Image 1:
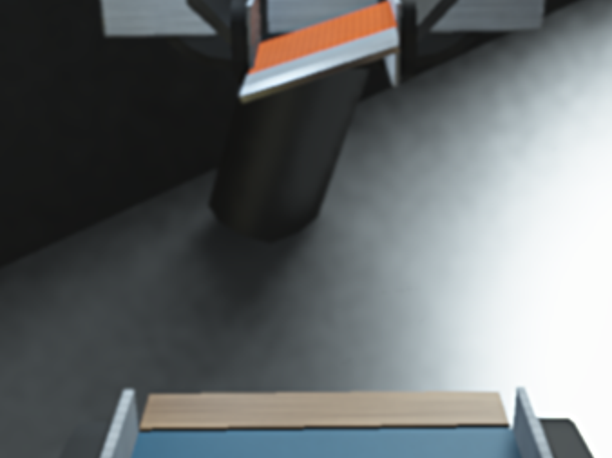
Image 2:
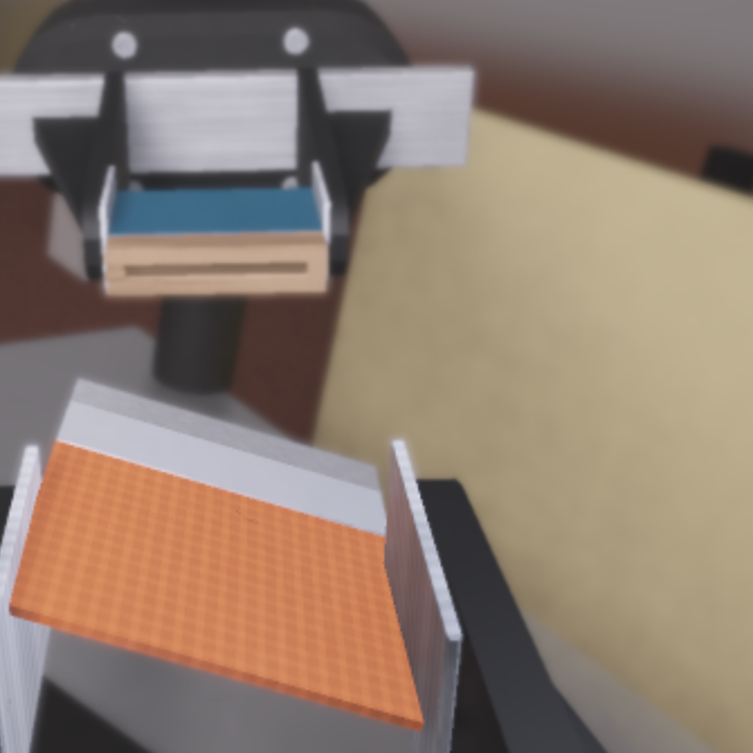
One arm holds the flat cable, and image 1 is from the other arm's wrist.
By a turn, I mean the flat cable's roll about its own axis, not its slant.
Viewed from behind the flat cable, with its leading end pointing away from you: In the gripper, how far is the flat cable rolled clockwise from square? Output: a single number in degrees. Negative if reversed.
18
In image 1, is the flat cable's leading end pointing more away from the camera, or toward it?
toward
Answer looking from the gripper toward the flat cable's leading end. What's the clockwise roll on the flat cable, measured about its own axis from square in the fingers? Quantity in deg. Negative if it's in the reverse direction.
18
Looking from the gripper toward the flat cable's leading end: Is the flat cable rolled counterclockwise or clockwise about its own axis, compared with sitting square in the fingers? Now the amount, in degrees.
clockwise, 18°
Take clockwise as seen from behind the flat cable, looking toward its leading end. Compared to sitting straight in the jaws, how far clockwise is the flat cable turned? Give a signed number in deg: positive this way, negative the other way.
18
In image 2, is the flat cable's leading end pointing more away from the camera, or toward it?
away
